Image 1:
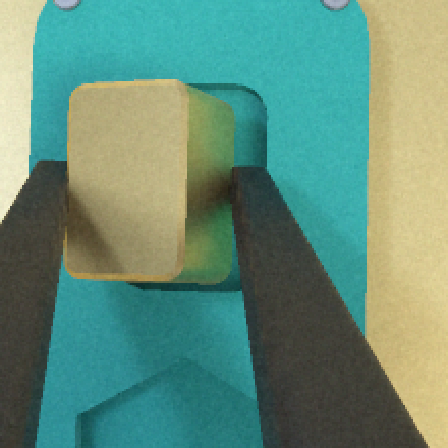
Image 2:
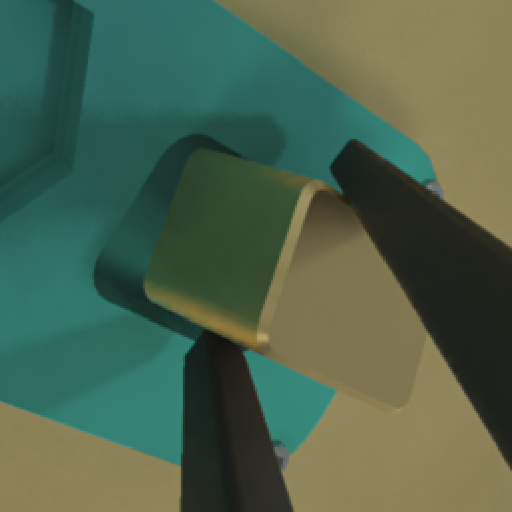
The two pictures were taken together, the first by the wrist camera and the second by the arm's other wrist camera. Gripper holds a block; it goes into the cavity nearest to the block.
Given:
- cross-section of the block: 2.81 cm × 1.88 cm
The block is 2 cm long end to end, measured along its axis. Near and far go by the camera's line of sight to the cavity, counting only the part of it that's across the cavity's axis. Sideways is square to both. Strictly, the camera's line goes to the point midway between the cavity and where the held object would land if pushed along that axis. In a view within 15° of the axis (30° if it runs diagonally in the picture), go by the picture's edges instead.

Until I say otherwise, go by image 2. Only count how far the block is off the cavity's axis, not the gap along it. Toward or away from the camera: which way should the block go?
Away from the camera

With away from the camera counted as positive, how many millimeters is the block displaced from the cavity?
-1.6 mm

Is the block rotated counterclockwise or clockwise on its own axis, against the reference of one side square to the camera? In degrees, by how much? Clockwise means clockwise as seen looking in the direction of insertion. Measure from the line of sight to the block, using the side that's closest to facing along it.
clockwise, 4.6 degrees

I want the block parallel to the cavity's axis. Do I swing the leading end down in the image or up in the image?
up

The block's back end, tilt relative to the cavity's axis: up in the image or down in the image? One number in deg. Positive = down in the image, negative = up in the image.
-16.9

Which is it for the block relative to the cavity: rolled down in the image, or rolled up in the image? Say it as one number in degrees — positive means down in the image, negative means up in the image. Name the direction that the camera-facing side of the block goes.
0.0

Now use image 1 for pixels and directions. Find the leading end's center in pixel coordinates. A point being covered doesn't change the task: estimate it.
(178, 192)

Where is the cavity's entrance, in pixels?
(190, 186)

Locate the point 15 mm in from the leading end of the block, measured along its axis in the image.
(138, 183)

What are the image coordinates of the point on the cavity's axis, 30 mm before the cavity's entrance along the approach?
(171, 165)

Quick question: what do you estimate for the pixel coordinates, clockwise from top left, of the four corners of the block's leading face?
(131, 109), (232, 105), (228, 278), (126, 276)

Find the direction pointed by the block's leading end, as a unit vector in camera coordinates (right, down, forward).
[0.41, 0.08, 0.91]

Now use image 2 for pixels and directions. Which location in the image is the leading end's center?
(234, 252)

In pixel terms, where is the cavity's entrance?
(216, 248)

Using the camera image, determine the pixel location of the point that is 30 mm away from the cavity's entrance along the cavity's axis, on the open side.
(373, 404)

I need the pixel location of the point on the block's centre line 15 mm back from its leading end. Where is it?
(326, 288)

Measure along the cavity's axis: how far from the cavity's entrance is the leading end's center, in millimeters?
4.2 mm

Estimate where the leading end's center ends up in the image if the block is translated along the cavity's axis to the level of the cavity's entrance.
(216, 235)

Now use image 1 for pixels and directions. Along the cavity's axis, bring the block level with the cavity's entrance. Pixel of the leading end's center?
(180, 194)

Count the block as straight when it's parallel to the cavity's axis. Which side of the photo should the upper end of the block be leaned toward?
The right.
